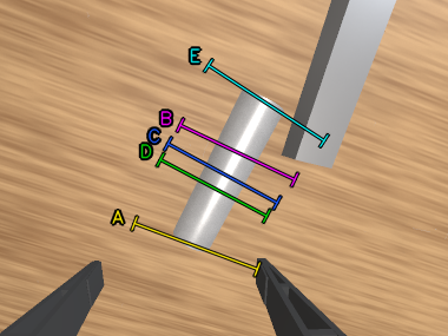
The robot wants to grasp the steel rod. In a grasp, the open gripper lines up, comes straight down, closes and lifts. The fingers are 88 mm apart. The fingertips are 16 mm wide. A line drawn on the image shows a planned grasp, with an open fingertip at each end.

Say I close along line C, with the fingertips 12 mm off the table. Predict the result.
It's held firmly, and lifts cleanly.
